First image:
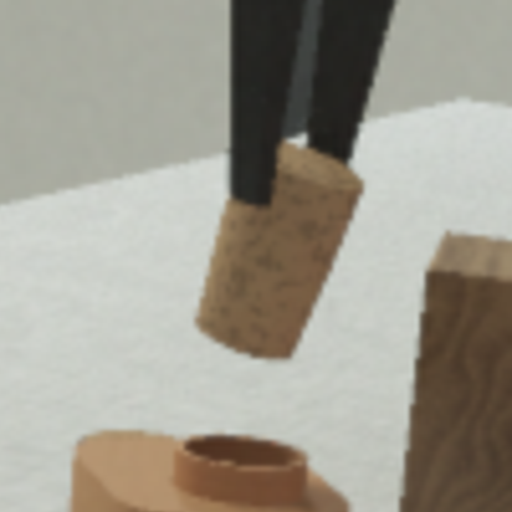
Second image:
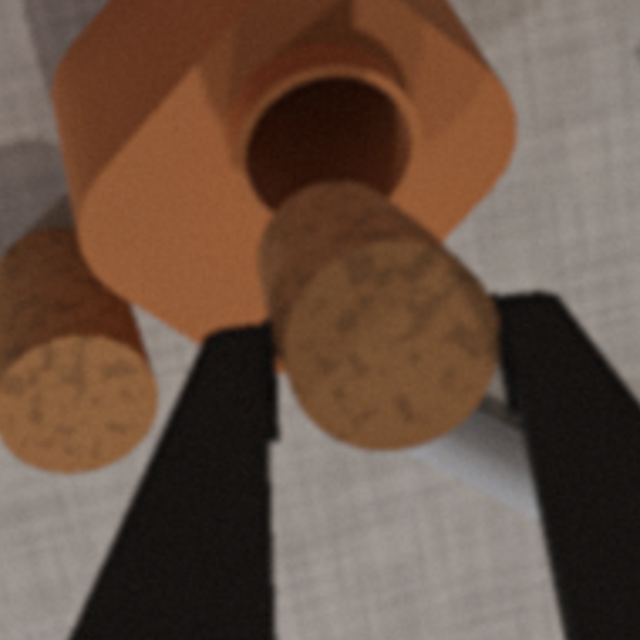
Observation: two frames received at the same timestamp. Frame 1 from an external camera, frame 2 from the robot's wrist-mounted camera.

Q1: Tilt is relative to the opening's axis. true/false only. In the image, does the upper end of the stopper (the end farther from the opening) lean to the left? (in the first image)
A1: false

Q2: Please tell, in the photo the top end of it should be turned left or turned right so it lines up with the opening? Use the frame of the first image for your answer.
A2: left

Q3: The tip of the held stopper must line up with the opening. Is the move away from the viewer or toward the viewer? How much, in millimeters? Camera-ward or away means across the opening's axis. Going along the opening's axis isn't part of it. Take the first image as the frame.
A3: Toward, 4.5 mm

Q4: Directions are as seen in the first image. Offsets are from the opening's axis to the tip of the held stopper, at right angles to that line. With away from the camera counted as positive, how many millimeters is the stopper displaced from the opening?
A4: 4.5 mm

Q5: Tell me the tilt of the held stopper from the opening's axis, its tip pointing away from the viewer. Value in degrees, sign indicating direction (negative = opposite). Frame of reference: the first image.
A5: 6.0
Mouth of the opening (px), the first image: [242, 450]
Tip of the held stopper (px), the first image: [244, 338]
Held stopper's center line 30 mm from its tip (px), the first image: [300, 174]
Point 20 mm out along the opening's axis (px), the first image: [252, 336]
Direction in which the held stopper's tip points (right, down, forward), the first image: [-0.35, 0.84, 0.41]
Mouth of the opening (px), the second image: [329, 153]
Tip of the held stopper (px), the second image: [335, 258]
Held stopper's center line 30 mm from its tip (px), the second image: [389, 341]
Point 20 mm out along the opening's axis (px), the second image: [366, 234]
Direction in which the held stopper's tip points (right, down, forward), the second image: [-0.21, -0.20, 0.96]
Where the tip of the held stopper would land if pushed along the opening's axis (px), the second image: [303, 181]
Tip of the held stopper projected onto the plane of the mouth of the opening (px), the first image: [235, 443]

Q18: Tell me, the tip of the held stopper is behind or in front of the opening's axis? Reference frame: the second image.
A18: Behind

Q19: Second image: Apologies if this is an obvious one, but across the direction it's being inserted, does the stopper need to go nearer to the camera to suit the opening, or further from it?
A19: nearer
